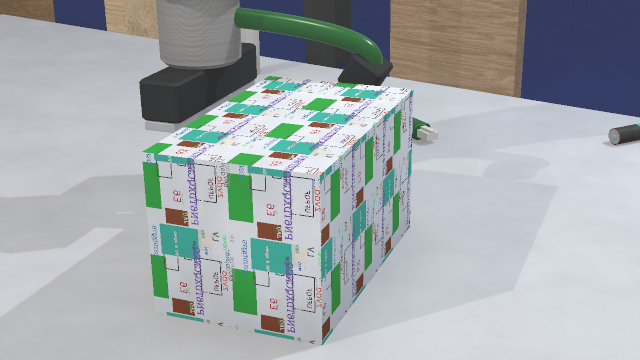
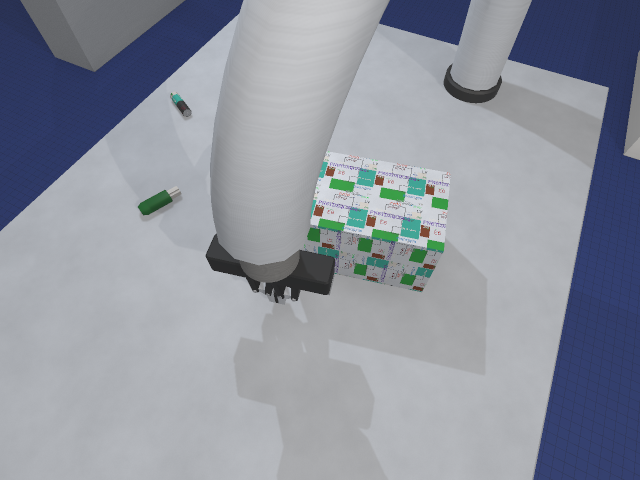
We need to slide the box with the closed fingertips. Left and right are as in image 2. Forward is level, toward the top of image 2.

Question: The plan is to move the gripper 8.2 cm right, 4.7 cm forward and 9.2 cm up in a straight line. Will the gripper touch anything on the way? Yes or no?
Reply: Yes
